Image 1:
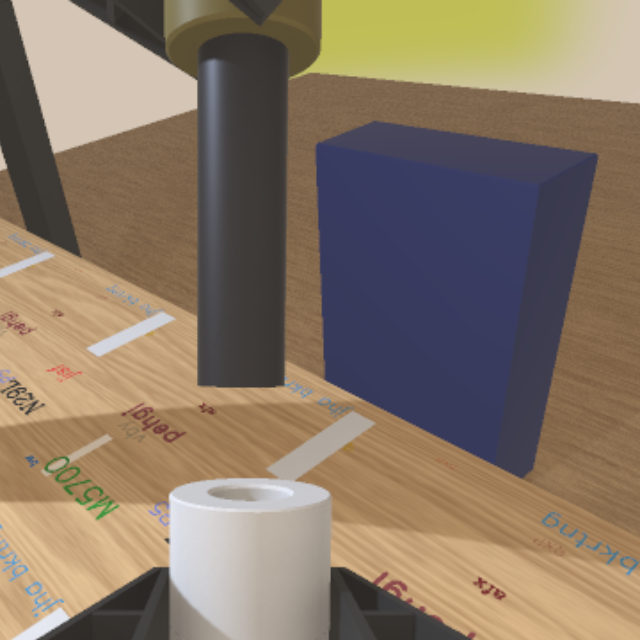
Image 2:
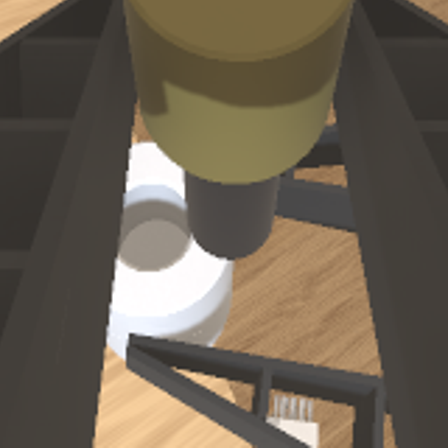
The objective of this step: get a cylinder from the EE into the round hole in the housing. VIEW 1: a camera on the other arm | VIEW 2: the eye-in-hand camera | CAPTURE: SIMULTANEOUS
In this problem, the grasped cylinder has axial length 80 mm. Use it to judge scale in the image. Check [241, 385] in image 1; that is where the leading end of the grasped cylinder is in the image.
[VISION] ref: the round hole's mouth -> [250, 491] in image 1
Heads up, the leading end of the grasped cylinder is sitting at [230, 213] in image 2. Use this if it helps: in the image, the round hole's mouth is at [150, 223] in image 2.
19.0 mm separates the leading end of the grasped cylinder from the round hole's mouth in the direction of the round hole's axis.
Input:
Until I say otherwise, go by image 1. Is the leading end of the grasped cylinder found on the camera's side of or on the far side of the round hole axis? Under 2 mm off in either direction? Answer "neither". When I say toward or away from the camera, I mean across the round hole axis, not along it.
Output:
camera's side
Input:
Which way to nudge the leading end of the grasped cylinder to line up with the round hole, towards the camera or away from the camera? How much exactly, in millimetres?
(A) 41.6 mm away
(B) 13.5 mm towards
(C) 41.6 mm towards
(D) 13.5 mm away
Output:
D
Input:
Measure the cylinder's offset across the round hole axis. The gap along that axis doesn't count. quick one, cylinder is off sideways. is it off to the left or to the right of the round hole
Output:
to the left
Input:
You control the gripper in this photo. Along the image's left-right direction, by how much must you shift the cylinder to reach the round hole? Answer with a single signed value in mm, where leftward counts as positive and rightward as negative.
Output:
-1.6 mm
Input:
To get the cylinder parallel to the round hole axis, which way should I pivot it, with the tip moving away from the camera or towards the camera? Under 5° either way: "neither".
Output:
neither
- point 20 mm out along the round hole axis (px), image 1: [251, 377]
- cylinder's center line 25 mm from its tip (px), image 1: [242, 216]
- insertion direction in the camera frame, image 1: [-0.01, 1.00, 0.10]
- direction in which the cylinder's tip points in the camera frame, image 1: [-0.01, 1.00, 0.10]
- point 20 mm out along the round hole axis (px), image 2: [144, 184]
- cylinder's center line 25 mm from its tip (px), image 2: [232, 155]
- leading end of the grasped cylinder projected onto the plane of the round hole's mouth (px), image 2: [229, 248]
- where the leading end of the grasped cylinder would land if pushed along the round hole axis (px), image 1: [240, 509]
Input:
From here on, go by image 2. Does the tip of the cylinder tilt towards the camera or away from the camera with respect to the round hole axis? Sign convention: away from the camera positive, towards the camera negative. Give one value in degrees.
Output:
0
